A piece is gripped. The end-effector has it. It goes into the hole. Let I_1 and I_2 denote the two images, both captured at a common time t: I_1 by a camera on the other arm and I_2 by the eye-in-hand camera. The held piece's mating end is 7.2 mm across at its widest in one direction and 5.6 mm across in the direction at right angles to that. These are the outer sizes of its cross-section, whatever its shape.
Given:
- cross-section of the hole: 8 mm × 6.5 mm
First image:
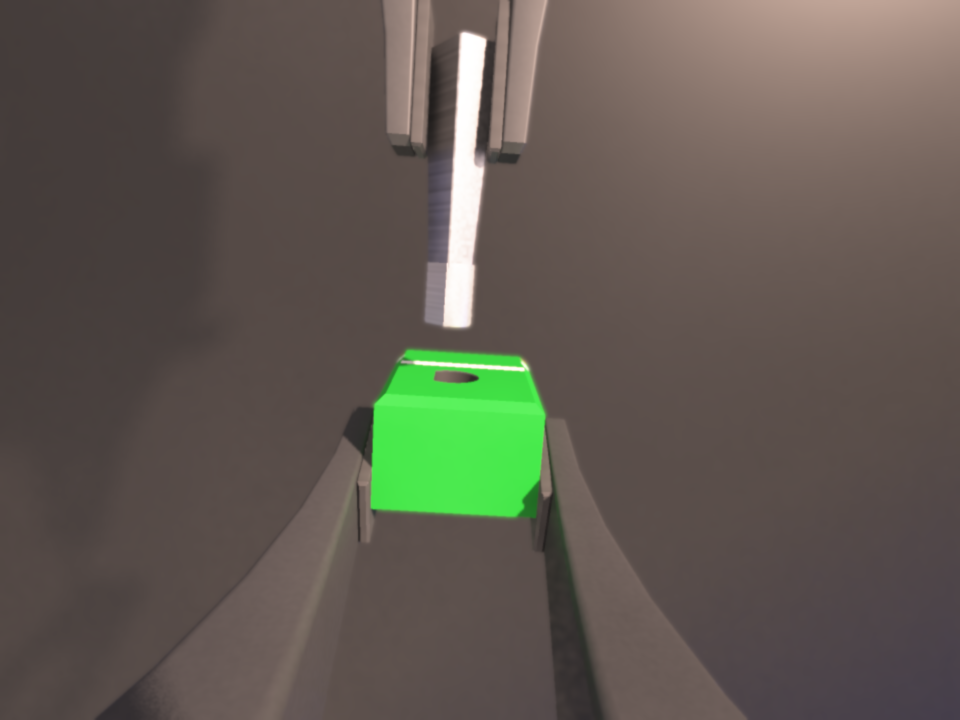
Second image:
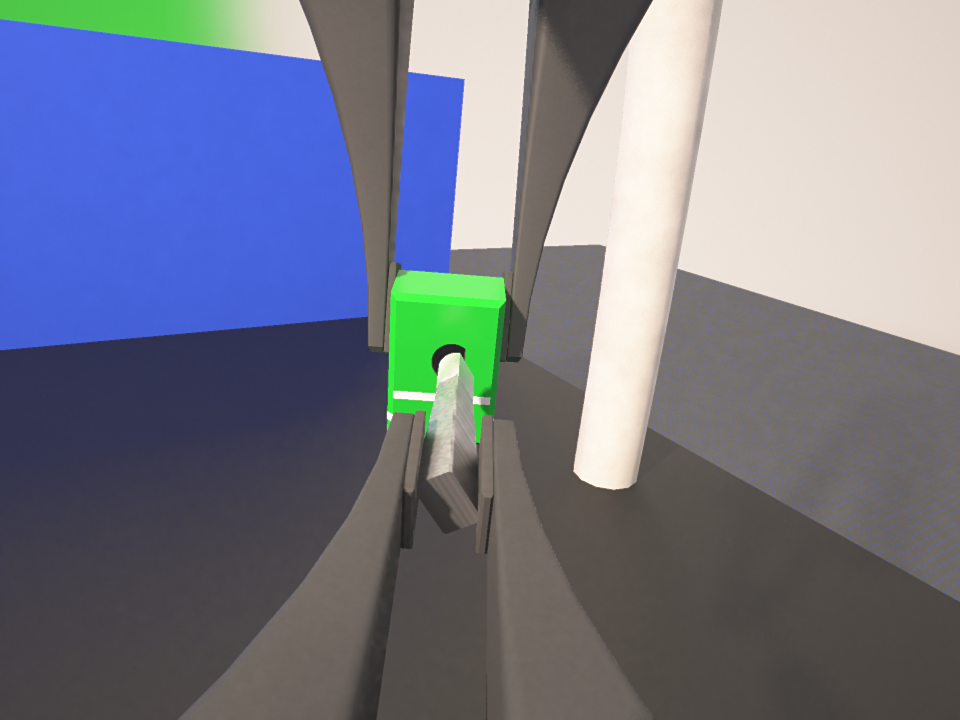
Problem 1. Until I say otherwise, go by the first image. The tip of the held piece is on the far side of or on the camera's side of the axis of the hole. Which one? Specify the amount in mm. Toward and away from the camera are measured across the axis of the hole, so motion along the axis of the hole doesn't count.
Camera's side, 3 mm
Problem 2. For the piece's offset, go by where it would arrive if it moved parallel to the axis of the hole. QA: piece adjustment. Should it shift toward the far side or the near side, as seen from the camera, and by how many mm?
Far side, 3 mm
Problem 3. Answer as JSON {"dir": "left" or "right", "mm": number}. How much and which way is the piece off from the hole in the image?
{"dir": "left", "mm": 1}
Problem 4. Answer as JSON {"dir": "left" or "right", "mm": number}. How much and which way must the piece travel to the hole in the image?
{"dir": "right", "mm": 1}
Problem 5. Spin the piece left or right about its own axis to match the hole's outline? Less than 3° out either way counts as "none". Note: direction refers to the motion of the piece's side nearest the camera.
Left
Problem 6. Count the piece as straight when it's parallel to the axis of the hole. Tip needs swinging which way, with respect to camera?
Away from the camera.
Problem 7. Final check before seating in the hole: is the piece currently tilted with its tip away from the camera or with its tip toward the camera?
It is tilted with its tip 4° toward the camera.
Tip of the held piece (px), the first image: (446, 324)
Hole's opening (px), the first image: (451, 376)
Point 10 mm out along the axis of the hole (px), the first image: (455, 311)
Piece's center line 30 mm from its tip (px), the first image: (458, 111)
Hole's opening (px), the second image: (451, 362)
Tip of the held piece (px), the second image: (457, 368)
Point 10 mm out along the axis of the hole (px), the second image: (449, 384)
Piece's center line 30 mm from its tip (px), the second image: (450, 466)
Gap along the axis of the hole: 8 mm
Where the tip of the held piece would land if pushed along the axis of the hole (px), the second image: (458, 350)
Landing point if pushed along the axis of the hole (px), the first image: (442, 380)
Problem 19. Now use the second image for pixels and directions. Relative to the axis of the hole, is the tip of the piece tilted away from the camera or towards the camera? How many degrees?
Towards, 4°
